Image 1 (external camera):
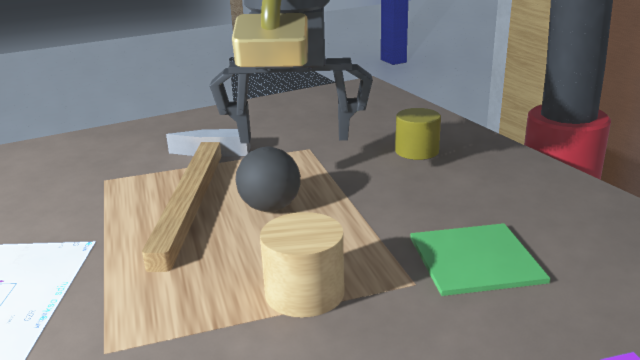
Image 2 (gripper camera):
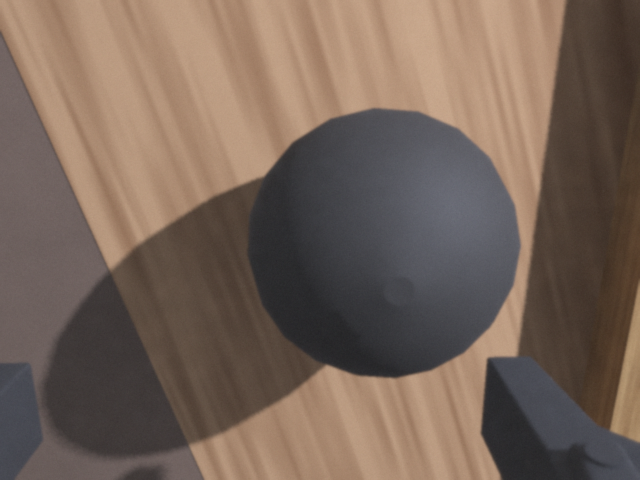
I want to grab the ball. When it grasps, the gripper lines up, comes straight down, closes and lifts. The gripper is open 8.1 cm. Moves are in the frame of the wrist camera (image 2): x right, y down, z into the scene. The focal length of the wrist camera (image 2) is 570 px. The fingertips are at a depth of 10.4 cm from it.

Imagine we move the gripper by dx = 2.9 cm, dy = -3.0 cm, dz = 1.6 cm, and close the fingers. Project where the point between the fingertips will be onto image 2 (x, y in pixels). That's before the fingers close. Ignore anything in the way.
(407, 236)

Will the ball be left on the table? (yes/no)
no
